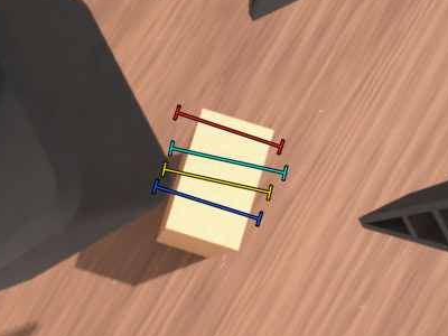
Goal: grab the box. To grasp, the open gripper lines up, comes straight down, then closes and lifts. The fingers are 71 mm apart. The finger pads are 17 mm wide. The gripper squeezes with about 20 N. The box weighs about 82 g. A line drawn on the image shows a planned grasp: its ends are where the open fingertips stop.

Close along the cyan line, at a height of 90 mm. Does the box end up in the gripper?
Yes.
